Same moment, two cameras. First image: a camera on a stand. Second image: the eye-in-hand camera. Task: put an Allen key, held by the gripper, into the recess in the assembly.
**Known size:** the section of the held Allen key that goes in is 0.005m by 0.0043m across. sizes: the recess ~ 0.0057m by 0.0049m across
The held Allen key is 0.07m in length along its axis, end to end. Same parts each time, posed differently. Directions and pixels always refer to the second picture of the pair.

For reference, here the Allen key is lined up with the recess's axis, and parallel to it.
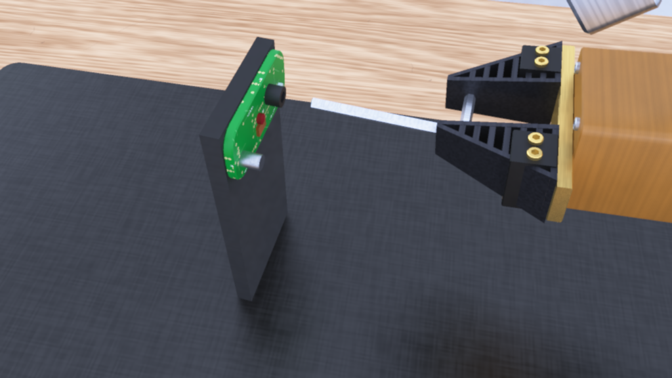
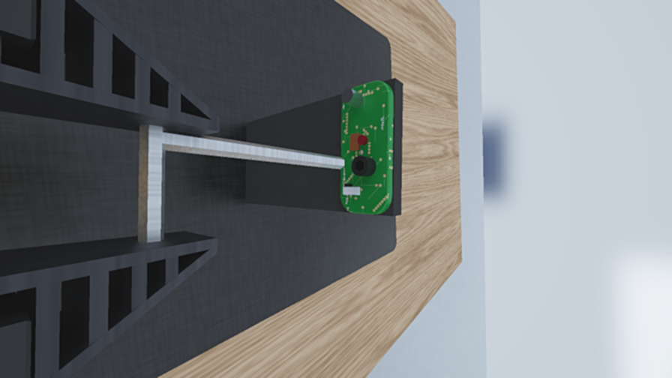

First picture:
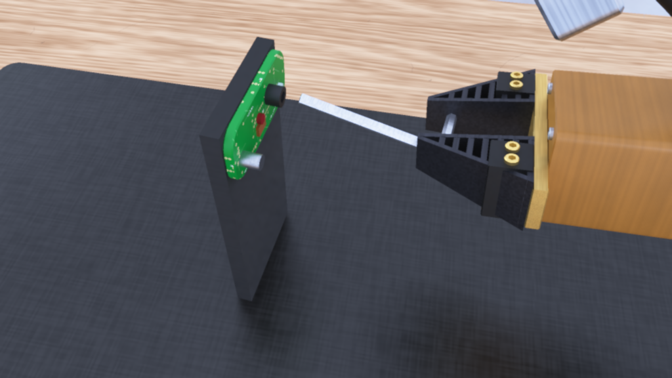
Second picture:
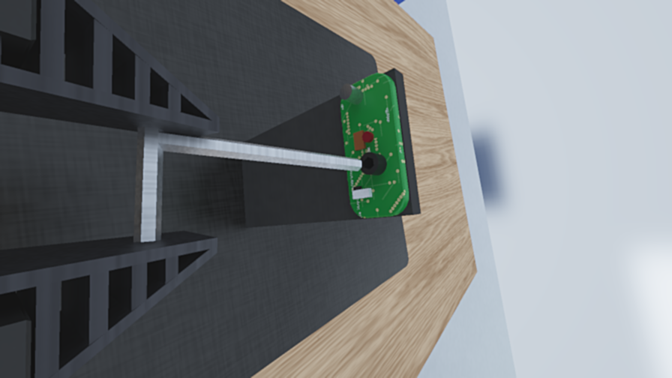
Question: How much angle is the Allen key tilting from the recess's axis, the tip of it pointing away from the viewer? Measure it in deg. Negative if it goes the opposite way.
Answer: -10
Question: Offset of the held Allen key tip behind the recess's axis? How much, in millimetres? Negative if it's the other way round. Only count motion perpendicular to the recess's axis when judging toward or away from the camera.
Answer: -1
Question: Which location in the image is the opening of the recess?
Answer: [368, 163]
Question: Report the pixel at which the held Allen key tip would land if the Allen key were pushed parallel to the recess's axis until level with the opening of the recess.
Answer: [369, 166]
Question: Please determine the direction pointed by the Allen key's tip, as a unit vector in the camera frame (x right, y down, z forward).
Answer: [0.78, 0.03, 0.63]
